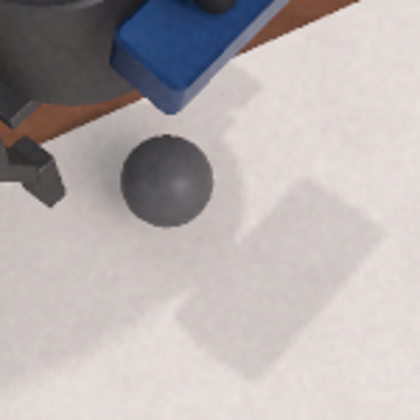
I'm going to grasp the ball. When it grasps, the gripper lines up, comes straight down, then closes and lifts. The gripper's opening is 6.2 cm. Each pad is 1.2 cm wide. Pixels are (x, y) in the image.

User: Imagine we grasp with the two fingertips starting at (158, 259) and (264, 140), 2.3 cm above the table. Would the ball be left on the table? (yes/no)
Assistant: yes
